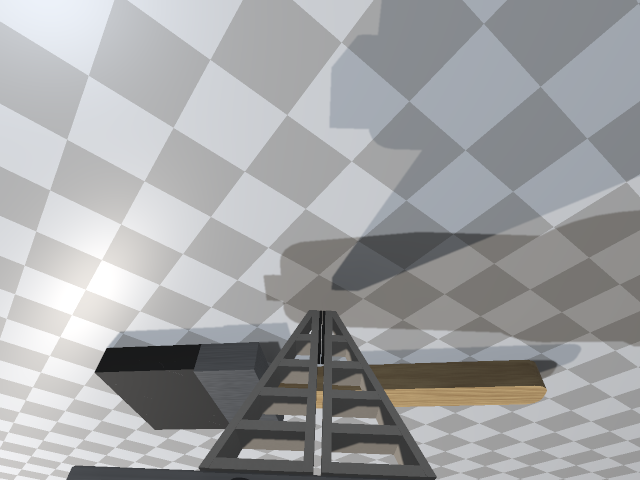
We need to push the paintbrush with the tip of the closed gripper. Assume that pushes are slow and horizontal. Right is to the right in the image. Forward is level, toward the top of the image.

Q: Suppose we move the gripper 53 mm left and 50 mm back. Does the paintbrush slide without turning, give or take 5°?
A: No.
